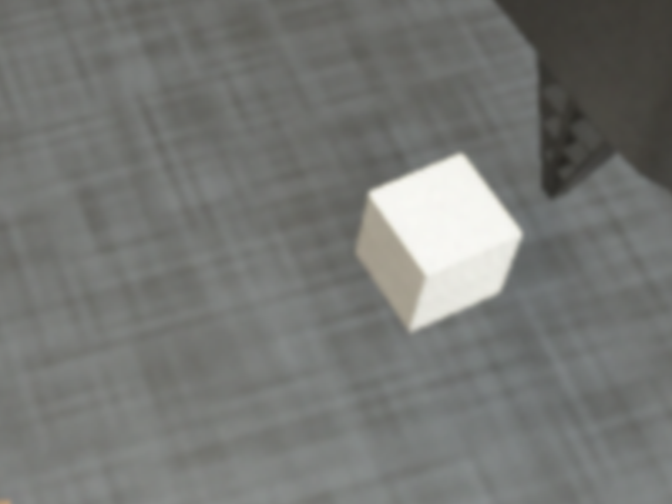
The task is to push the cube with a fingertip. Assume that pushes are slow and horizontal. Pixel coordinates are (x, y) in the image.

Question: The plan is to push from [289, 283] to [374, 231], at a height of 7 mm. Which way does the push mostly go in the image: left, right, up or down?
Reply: right

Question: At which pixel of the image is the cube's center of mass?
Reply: [435, 243]

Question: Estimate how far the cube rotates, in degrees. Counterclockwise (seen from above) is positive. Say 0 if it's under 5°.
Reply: -17
